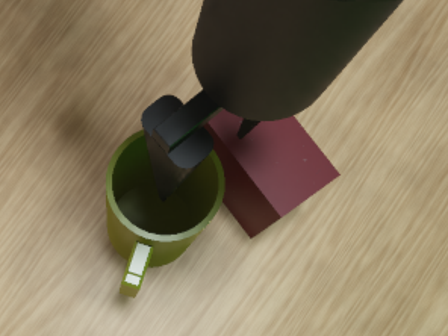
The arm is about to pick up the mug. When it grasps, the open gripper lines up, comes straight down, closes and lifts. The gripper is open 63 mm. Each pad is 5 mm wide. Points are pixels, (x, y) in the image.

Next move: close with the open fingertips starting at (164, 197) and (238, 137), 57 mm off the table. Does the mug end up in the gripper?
Yes.
